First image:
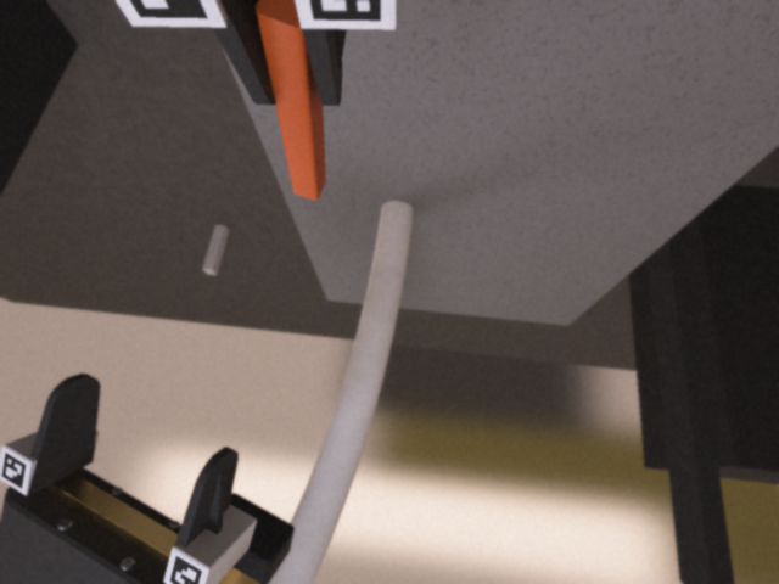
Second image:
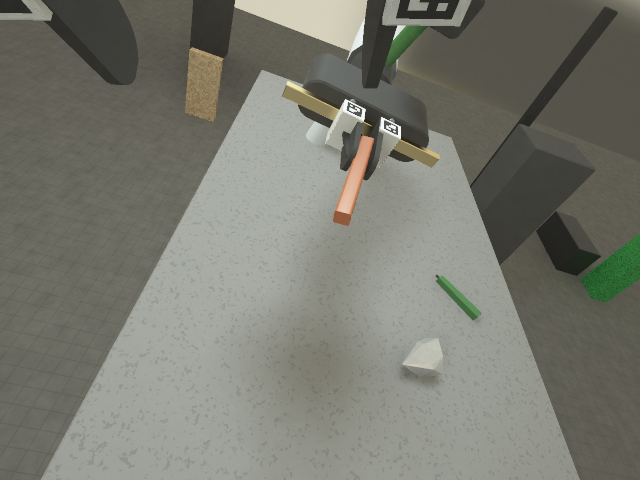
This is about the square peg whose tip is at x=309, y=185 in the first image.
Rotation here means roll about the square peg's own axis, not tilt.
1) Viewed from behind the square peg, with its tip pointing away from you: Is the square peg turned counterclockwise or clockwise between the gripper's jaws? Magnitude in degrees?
clockwise, 18 degrees
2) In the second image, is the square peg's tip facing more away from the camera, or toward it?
toward
